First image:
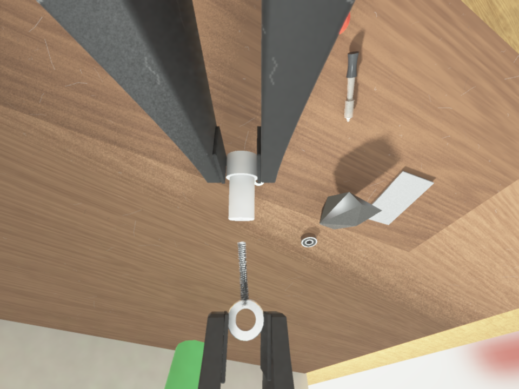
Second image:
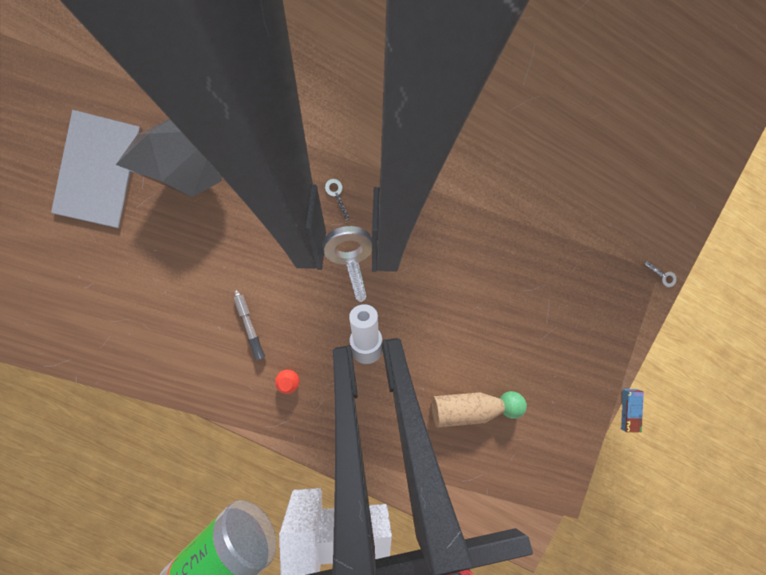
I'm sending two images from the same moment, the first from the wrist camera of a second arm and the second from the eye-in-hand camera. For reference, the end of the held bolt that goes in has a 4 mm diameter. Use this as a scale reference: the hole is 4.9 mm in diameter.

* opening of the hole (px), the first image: [241, 219]
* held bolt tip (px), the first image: [241, 242]
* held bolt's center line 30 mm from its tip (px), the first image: [245, 316]
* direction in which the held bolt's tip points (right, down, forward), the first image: [-0.08, -0.96, 0.28]
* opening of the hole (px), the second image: [363, 315]
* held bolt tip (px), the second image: [361, 297]
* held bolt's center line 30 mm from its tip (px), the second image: [348, 248]
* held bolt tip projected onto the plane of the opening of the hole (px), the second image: [362, 311]
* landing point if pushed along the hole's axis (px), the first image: [241, 220]

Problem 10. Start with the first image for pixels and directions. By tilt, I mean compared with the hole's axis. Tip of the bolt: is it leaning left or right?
Left.

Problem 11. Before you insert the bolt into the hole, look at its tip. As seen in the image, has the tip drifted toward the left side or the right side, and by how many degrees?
The left side, 4 degrees

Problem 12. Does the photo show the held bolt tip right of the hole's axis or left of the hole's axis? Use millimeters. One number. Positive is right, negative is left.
0.2

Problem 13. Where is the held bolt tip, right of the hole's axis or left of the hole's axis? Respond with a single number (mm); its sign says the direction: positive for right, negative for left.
0.2

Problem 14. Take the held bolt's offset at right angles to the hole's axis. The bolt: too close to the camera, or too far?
Too far

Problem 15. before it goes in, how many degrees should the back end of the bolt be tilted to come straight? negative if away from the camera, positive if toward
-7°

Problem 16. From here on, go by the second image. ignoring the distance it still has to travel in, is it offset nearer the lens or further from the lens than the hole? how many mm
further from the lens, 1.8 mm

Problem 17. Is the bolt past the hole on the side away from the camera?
Yes
